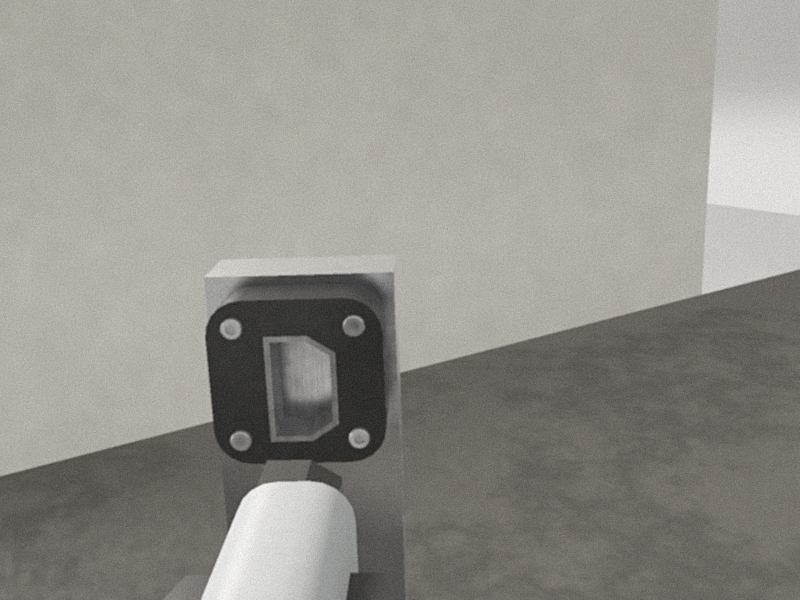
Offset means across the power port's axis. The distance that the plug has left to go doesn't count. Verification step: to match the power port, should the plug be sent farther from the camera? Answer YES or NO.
NO

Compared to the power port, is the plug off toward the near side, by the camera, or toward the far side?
Toward the far side, 2.0 mm.

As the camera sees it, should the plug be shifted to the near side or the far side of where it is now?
the near side

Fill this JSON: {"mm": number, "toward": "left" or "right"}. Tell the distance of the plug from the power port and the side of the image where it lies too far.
{"mm": 7.4, "toward": "right"}
